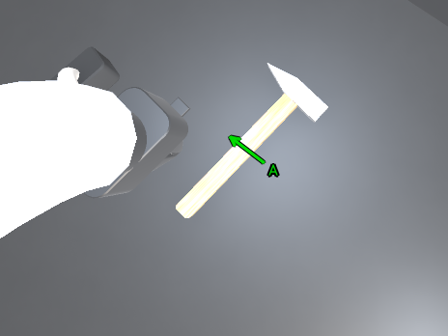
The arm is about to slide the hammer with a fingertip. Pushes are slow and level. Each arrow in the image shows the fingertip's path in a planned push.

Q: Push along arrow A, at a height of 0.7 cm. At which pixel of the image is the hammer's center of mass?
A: [292, 101]

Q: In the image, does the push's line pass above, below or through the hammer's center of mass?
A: Below it

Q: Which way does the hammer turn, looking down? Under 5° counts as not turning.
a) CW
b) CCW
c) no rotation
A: a
